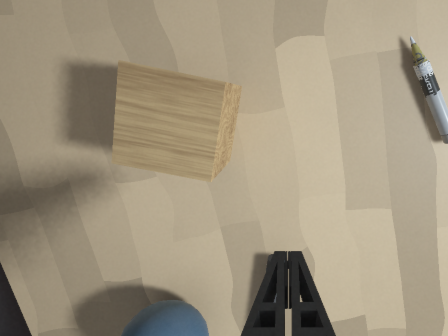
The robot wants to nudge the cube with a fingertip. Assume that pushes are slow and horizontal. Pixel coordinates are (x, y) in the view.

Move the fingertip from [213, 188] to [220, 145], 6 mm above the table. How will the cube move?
It slides, and turns counterclockwise by about 20° (seen from above).
